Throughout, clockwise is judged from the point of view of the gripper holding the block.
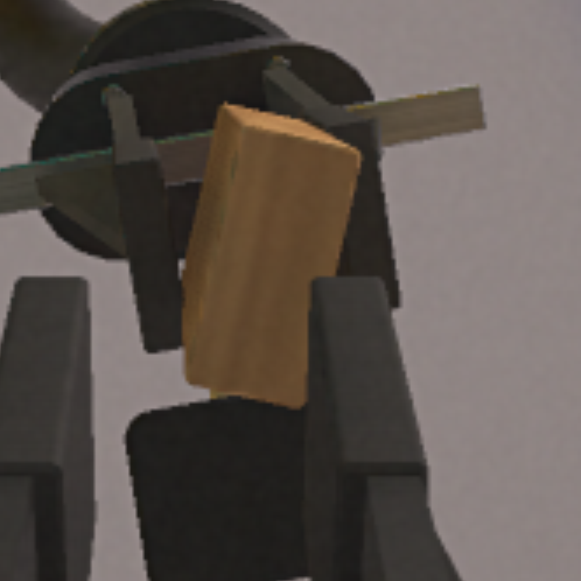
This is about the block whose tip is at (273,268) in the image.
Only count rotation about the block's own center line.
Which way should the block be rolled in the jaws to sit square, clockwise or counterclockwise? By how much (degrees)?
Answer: Clockwise, 22 degrees
